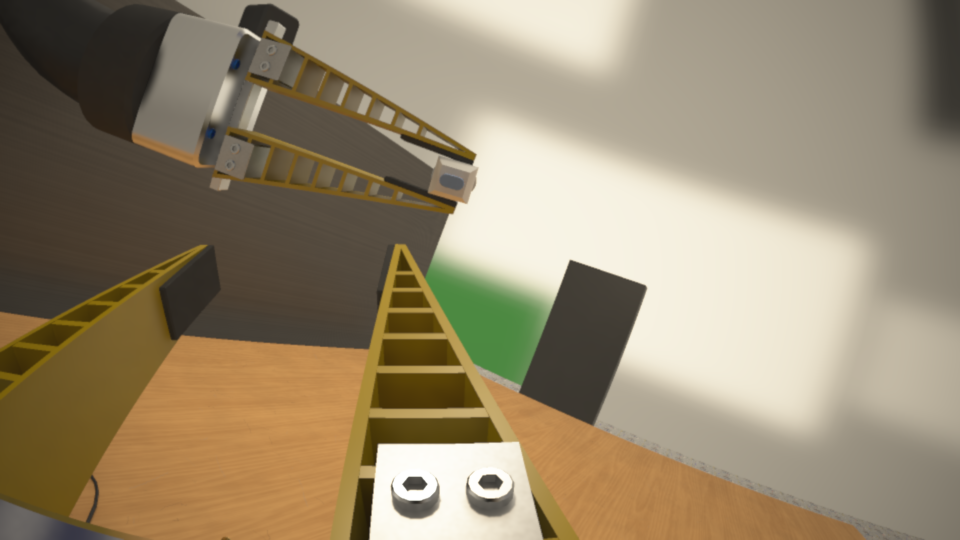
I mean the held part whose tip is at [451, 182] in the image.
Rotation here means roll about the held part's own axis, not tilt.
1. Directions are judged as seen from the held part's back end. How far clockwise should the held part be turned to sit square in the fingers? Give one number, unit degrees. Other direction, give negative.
-4
